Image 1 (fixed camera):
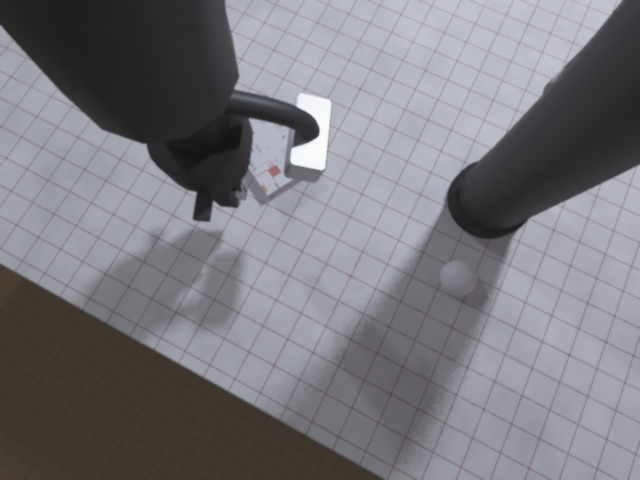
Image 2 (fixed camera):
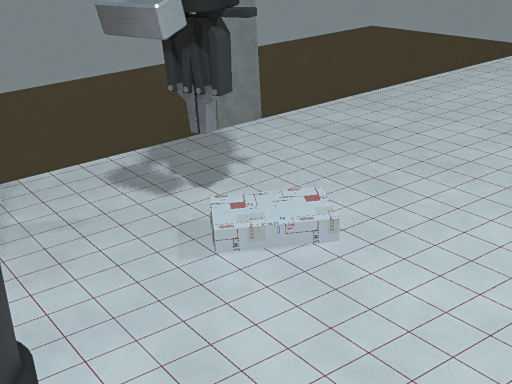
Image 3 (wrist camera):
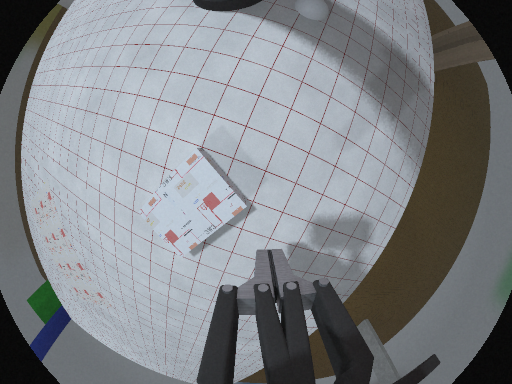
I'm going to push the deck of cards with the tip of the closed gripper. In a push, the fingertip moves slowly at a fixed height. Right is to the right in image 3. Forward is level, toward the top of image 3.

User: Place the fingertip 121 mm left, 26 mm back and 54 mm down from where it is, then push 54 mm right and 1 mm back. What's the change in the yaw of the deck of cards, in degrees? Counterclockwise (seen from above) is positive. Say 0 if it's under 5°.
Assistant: 32
